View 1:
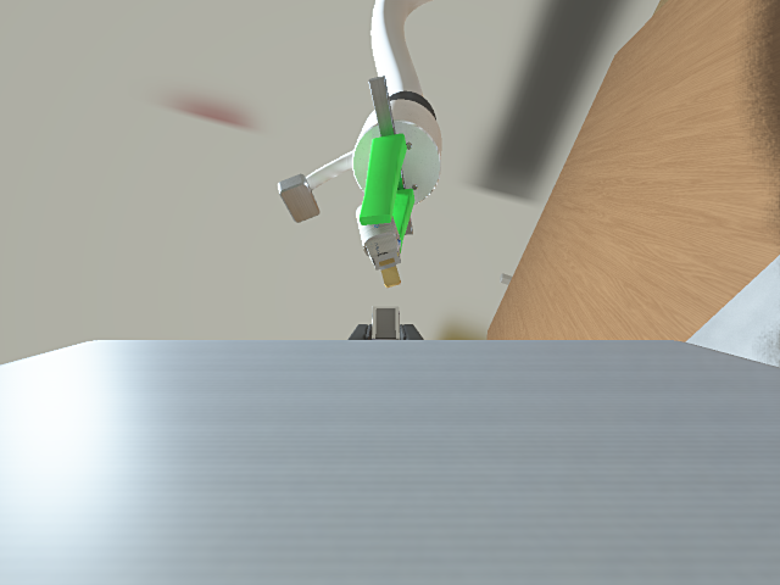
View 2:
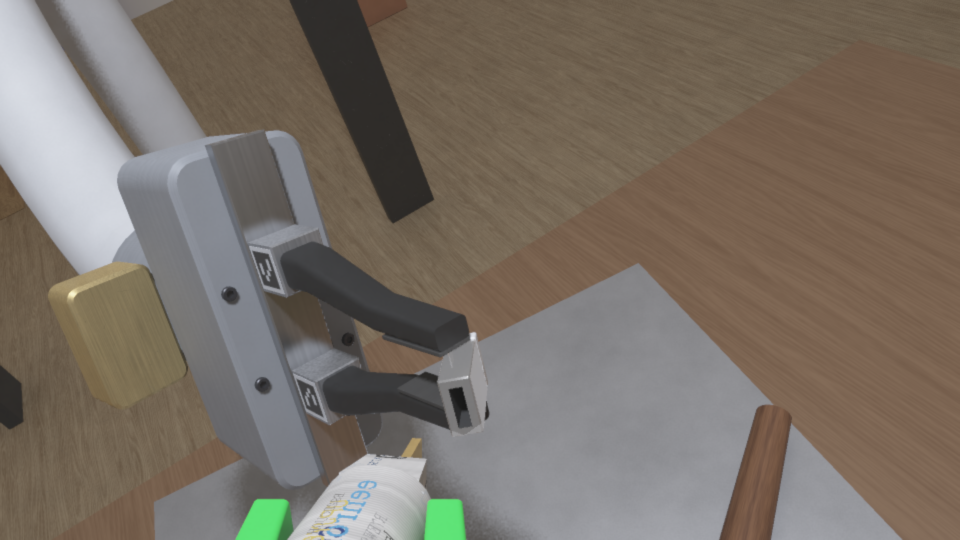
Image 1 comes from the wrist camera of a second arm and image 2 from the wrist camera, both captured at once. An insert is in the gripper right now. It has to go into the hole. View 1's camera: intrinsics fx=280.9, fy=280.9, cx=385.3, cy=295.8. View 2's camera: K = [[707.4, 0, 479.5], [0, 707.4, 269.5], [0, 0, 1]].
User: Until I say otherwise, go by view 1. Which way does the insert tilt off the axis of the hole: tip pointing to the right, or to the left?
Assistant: Right
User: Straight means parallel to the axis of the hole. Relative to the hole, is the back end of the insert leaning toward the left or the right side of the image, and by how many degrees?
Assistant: Toward the left side, 11.6 degrees
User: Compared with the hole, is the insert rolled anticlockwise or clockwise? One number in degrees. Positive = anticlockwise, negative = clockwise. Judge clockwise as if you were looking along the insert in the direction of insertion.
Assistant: -12.7
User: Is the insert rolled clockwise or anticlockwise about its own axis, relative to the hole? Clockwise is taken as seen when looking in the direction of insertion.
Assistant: Clockwise
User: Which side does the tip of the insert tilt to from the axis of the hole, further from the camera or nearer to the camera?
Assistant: Further
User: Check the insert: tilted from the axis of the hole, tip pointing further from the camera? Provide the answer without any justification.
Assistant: Yes
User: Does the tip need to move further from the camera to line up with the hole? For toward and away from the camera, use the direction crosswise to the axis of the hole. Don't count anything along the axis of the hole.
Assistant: Yes
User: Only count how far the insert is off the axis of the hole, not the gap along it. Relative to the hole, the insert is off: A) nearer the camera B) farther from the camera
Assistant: A
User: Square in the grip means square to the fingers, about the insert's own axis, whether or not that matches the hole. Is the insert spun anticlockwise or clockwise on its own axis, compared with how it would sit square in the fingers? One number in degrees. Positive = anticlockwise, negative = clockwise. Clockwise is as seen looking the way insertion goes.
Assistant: -1.3
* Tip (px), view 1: [393, 285]
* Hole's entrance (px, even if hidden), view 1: [385, 309]
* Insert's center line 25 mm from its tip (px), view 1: [384, 253]
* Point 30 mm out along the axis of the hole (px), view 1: [385, 270]
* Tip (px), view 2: [418, 455]
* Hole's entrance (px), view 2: [460, 407]
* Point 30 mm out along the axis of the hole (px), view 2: [447, 490]
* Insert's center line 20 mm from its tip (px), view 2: [395, 497]
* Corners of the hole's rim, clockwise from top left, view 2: [448, 389], [462, 386], [472, 426], [458, 428]
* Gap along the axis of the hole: 10 mm
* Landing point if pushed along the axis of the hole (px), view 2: [424, 430]
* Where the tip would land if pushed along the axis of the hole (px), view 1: [393, 299]
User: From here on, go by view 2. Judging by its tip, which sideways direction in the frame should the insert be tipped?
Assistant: Left
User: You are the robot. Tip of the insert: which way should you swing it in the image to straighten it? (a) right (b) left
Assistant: b
